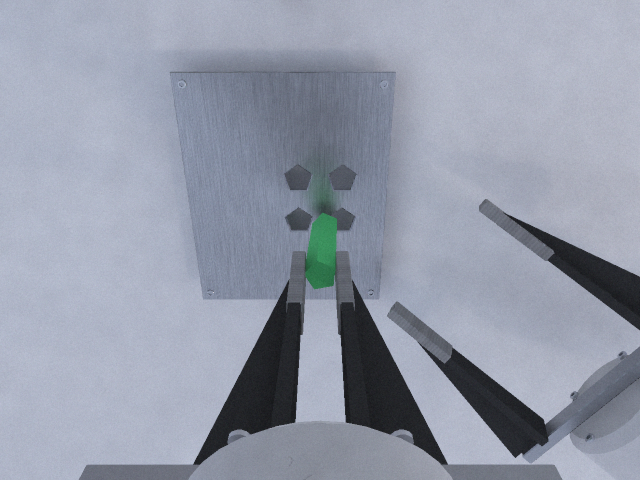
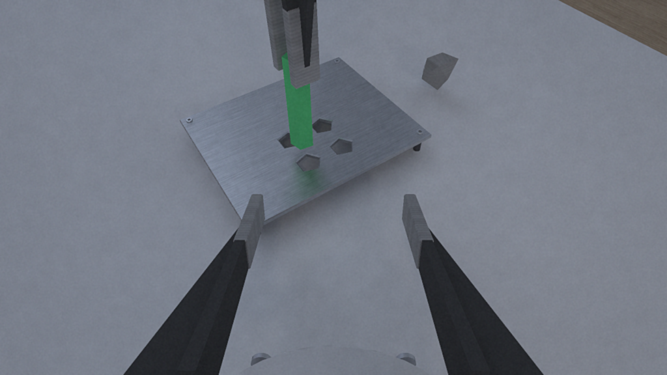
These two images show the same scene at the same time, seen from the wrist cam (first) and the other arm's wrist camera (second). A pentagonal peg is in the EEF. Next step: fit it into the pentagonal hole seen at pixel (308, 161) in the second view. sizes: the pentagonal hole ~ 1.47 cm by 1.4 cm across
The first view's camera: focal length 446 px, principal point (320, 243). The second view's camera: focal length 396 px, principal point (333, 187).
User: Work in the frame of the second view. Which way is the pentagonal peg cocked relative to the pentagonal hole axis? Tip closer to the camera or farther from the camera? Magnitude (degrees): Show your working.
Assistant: If it were straight, the pentagonal peg would be seen about 46° from end-on
It's seen about 50° from end-on
Its rear end leans 50 - 46 = 4° farther from the camera, so its tip points closer to the camera
Answer: closer, 4 degrees

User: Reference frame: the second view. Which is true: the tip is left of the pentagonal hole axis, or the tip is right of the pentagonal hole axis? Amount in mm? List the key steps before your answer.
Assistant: Tip at (302, 142), pentagonal hole at (308, 161)
Gap along the axis ≈ 8.7 mm
Pushed straight in, it lands at (303, 151)
Its miss has a component of 3.8 px left
Scale that way ≈ 1.6 px/mm
Offset = 3.8 / 1.6 = 2.4 mm
Answer: left, 2.4 mm

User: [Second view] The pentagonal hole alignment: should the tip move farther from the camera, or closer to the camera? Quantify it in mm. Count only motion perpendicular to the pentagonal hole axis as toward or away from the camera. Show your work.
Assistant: The second view: tip at (302, 142), pentagonal hole at (308, 161)
The first view: tip at (325, 224), pentagonal hole at (341, 221)
Let g be the gap along the axis, d the offset away from the second view's camera, and s the offset to the right in the second view
s ≈ -2.4 mm
In the second view it looks 12.5 mm out along the axis: 0.68 g + 0.73 d + 0.01 s = 12.5
In the first view it looks 1.1 mm out along the axis: 0.42 g - 0.49 d - 0.76 s = 1.1
Solving: g = 8.8 mm, d = 9.0 mm
Answer: closer, 9.0 mm

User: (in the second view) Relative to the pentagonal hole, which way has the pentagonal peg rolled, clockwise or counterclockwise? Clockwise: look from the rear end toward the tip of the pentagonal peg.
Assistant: counterclockwise
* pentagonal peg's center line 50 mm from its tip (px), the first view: (321, 267)
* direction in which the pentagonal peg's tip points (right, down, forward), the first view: [0.05, -0.41, 0.91]
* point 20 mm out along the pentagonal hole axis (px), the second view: (306, 138)
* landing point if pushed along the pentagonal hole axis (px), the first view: (325, 218)
